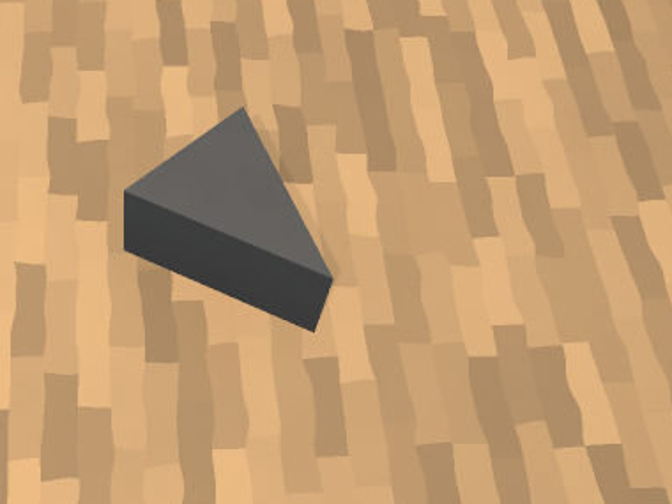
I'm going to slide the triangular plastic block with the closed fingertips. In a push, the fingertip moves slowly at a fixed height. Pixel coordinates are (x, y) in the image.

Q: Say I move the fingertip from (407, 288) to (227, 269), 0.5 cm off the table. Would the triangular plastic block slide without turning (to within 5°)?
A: No
